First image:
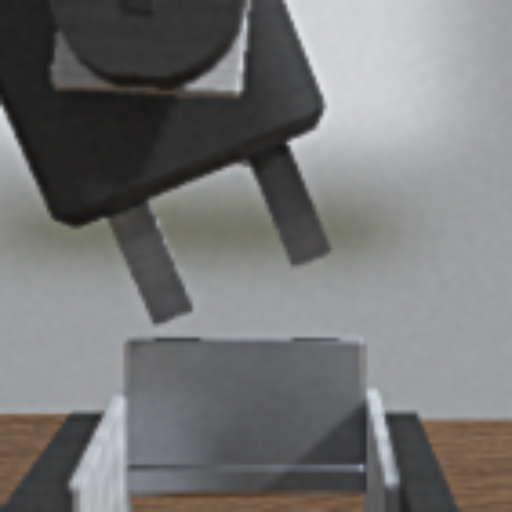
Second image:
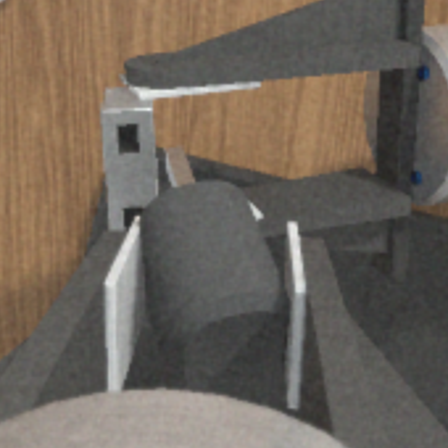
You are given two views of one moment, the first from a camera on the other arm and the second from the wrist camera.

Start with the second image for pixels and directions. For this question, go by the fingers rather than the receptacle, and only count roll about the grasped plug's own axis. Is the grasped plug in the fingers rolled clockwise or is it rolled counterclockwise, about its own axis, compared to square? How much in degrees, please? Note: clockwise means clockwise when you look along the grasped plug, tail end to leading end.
0 deg

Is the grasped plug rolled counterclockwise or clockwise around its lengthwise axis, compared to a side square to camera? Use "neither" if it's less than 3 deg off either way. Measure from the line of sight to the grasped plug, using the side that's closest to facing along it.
clockwise

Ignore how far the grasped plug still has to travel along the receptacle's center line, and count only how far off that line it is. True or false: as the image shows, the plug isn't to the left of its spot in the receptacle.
True

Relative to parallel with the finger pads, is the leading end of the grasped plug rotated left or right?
left

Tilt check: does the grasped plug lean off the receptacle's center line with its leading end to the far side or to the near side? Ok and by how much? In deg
22 deg to the near side
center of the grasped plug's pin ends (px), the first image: (243, 288)
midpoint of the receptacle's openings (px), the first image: (247, 337)
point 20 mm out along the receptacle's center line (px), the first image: (247, 212)
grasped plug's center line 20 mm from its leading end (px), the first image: (190, 163)
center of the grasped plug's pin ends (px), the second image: (175, 189)
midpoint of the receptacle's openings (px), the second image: (131, 180)
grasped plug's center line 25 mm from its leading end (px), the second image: (200, 267)
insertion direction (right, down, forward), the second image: [-0.15, -0.33, 0.93]
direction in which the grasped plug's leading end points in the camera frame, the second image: [-0.30, -0.65, 0.70]
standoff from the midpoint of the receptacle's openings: 8.0 mm
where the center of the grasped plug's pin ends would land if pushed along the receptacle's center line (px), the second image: (174, 178)
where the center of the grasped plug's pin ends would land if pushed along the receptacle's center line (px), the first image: (243, 342)

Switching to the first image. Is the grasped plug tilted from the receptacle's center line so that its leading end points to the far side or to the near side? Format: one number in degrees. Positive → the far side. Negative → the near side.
9

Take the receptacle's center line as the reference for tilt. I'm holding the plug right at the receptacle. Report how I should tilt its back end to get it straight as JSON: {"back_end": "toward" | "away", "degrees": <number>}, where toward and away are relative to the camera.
{"back_end": "away", "degrees": 9}
